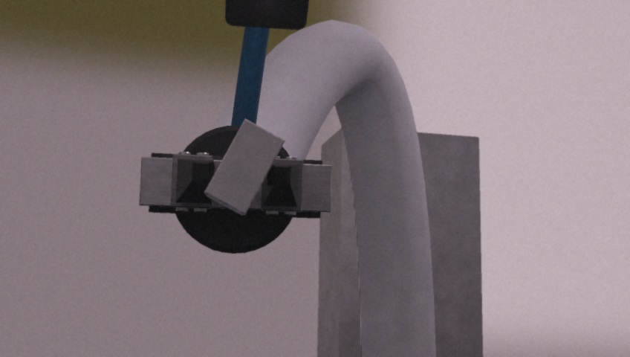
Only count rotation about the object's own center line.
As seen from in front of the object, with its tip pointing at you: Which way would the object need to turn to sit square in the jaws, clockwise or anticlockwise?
Anticlockwise
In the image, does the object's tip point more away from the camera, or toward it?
Toward
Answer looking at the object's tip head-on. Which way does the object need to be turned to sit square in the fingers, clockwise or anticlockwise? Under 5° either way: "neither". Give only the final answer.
Anticlockwise
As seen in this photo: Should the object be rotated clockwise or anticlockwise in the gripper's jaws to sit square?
Anticlockwise
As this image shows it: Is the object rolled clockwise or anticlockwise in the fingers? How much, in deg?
Clockwise, 26°
